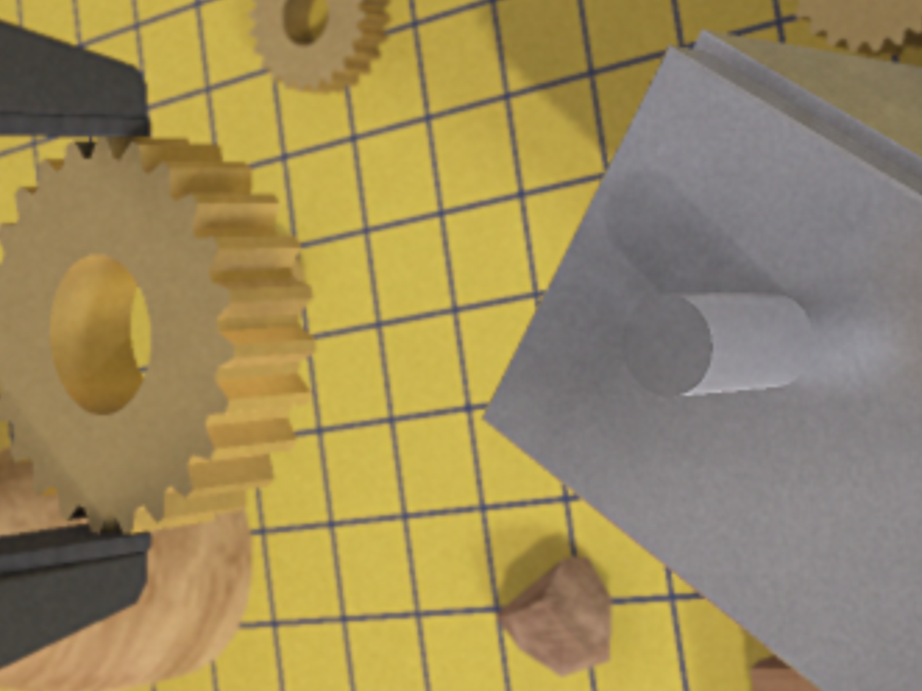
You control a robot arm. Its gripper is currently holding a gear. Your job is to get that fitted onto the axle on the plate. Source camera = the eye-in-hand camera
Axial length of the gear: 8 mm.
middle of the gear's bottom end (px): (180, 329)
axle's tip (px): (666, 345)
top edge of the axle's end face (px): (663, 294)
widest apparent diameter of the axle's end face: 103 px
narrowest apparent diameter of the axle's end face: 89 px
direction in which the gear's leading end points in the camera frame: [0.73, 0.00, 0.68]
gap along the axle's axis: 65.6 mm
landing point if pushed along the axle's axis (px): (617, 314)
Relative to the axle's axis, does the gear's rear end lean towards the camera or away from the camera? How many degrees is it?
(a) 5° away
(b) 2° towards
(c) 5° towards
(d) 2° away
a
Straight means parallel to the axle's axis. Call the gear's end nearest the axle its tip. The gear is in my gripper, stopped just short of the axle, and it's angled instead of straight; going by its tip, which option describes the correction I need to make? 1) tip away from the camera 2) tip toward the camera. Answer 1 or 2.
1
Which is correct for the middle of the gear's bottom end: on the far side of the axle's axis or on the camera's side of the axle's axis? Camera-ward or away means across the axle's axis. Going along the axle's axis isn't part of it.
far side
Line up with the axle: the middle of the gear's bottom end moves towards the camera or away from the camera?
towards
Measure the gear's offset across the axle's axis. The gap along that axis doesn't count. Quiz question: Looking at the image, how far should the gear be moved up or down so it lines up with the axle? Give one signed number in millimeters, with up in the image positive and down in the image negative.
-3.4 mm
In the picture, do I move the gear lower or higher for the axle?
Move it lower in the picture.
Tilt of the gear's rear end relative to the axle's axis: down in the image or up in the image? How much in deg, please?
1° down
